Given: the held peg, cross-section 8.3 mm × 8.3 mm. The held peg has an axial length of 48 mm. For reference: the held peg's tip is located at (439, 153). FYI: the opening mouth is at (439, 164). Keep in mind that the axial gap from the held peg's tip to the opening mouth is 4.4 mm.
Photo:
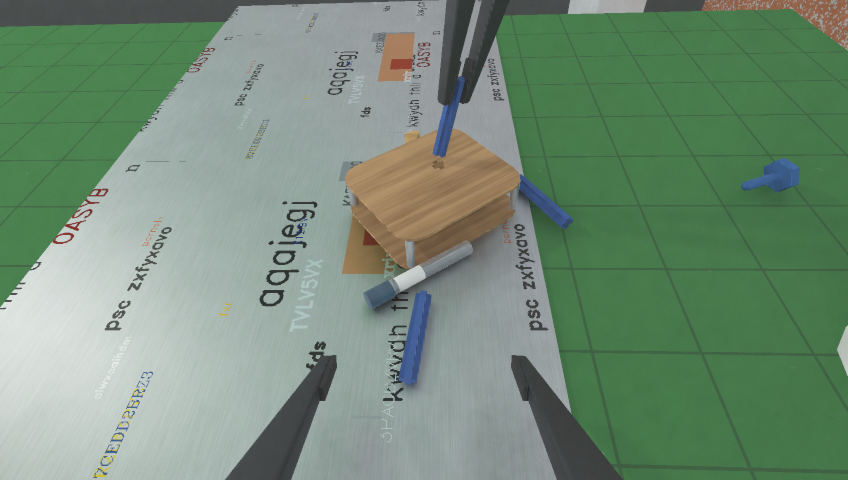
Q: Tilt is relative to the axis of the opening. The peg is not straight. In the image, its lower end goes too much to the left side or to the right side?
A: left
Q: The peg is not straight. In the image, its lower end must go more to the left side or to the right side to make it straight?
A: right
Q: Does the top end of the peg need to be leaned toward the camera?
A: Yes
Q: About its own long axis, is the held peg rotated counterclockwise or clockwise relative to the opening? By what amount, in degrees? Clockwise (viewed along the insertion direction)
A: Hard to tell from this view: probably between 19.0° clockwise and 10.0° counterclockwise. I'd look again from closer, or from another side.
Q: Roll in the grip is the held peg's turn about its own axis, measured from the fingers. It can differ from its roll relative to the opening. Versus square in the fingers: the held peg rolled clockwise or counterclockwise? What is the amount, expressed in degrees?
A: Unclear from this view: probably between 13.0° clockwise and 15.0° counterclockwise. A closer look or another angle would help.
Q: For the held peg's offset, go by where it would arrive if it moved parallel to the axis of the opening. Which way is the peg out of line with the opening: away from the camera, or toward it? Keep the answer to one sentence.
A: It is out of line away from the camera.
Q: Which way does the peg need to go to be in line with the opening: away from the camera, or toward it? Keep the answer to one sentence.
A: It needs to go toward the camera.
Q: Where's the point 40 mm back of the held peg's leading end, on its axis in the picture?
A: (454, 91)
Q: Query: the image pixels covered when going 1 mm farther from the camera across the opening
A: 1.0
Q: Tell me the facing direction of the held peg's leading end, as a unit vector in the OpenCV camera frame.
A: [-0.20, 0.75, 0.63]
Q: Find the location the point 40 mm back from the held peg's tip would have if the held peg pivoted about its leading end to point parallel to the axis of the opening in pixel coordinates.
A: (438, 94)
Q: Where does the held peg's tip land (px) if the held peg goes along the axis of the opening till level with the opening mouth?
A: (439, 159)
